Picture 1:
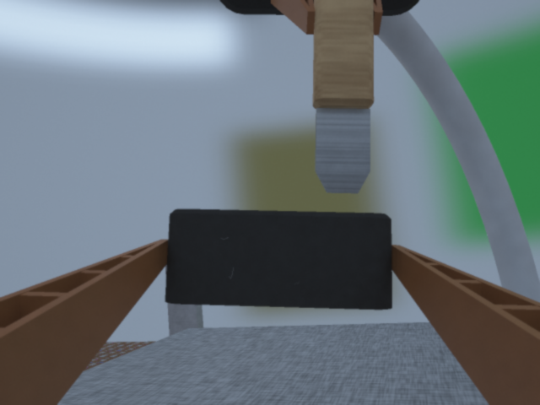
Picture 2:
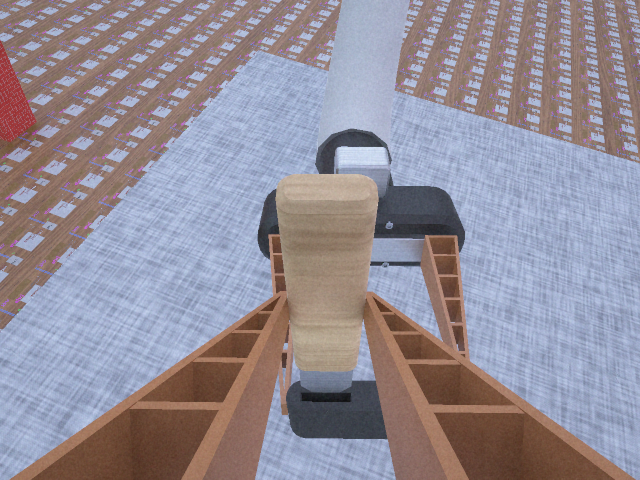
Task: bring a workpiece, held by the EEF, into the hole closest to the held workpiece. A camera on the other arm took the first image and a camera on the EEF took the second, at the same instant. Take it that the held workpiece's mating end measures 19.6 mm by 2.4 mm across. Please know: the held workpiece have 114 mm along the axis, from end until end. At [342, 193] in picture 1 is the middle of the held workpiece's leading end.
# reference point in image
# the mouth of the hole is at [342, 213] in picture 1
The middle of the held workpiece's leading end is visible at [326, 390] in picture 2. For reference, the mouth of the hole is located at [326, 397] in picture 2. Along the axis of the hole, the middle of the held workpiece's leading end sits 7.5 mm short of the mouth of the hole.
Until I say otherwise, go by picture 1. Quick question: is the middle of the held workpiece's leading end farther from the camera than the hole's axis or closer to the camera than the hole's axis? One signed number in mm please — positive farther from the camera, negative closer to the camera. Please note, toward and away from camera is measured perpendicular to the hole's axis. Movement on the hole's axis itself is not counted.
0.3

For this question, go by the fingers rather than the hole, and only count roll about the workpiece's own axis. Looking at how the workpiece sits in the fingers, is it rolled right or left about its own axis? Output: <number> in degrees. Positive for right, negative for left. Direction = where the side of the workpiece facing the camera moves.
0.0
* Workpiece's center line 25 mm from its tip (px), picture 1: [342, 125]
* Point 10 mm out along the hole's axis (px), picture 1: [342, 186]
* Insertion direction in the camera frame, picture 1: [-0.02, 0.99, -0.11]
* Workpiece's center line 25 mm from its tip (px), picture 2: [326, 364]
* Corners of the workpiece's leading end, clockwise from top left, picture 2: [312, 389], [339, 389], [339, 392], [312, 392]
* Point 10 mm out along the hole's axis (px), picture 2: [326, 387]
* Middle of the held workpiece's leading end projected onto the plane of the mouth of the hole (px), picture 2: [326, 397]
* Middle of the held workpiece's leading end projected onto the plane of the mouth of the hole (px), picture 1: [342, 213]

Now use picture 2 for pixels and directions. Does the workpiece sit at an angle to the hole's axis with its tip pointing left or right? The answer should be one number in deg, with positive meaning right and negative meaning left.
0.0

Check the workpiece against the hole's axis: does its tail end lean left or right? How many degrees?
0.0°
